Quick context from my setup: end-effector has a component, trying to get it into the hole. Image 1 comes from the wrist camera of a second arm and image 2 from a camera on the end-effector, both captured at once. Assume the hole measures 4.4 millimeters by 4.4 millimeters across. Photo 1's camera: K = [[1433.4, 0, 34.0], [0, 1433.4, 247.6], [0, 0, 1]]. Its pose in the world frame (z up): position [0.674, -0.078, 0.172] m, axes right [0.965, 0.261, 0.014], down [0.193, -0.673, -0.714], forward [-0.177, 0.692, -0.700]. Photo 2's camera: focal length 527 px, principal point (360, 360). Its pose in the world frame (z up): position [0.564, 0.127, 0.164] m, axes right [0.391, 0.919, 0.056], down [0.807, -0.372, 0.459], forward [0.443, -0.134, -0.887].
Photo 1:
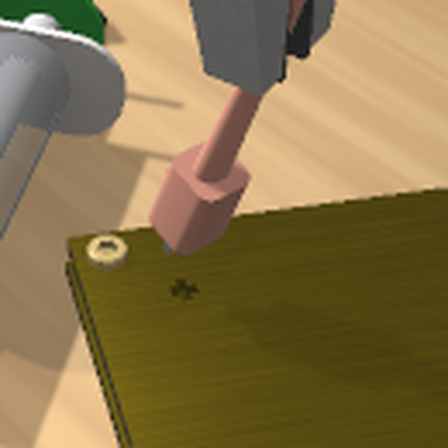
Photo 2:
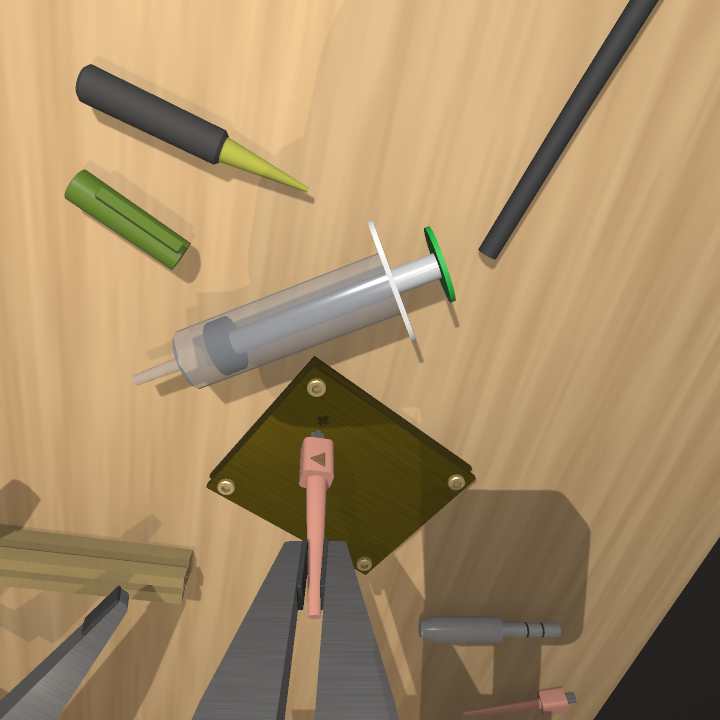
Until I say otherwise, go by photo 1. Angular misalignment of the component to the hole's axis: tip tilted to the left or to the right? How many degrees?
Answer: 12° left

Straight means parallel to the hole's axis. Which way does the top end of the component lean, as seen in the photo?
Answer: Right

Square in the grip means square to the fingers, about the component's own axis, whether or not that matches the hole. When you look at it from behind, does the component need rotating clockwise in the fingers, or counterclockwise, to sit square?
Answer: counterclockwise

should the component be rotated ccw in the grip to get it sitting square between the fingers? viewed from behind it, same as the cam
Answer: yes

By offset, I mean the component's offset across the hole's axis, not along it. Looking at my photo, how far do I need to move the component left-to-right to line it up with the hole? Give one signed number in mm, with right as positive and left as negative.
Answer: +2 mm

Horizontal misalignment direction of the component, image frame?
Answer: left

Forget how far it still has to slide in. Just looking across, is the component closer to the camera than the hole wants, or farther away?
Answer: closer

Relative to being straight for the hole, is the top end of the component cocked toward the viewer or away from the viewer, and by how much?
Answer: Toward the viewer, 7°

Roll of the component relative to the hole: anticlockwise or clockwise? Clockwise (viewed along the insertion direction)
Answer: Anticlockwise

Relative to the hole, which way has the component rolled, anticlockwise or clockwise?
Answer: Anticlockwise
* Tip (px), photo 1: (175, 246)
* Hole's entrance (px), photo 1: (185, 289)
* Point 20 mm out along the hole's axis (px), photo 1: (196, 196)
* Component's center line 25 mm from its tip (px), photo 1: (224, 141)
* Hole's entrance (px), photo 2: (323, 420)
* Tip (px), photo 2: (317, 433)
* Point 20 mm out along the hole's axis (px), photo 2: (322, 455)
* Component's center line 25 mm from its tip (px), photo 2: (316, 497)
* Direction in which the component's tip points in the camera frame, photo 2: [-0.05, -0.66, 0.75]
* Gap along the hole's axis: 10 mm
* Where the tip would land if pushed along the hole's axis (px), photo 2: (317, 417)
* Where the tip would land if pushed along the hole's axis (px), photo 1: (169, 291)
